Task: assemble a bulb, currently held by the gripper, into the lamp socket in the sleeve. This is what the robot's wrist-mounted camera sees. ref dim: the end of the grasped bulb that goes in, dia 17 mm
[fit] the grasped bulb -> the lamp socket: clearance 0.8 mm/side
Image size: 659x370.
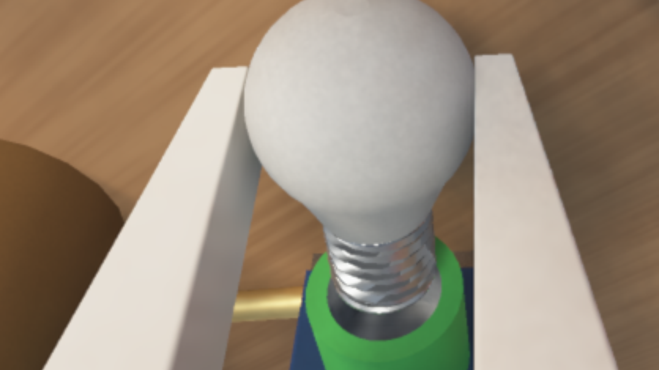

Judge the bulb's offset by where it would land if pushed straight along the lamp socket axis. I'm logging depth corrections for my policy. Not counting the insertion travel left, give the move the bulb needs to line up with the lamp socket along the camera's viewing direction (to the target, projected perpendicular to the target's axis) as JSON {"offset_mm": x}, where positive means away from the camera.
{"offset_mm": -2}
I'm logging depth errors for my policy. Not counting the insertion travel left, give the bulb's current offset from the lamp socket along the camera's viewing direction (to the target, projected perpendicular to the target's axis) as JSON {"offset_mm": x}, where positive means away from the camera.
{"offset_mm": 2}
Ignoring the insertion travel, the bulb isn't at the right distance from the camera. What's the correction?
Bring it closer to the camera.
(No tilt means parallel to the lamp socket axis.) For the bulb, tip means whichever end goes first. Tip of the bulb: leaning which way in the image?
Left
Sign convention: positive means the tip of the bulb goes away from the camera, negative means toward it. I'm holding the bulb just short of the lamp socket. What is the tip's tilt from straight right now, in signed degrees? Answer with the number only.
-4
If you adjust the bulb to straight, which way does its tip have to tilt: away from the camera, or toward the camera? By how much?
Away from the camera, 4 degrees
